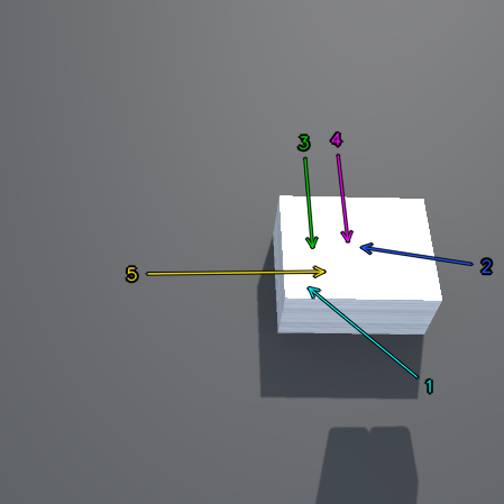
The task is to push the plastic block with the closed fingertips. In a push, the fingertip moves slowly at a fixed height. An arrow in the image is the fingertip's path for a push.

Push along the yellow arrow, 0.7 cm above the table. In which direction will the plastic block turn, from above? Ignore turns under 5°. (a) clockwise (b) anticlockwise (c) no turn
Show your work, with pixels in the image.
The push goes from (147, 273) to (323, 271).
In the image, it goes mostly right.
The center of mass is at (351, 265). Projected to the push's height, it's at (349, 272).
The push's line passes through the center of mass.
Pushing right, through the center of mass, slides it with almost no turn.
Answer: c
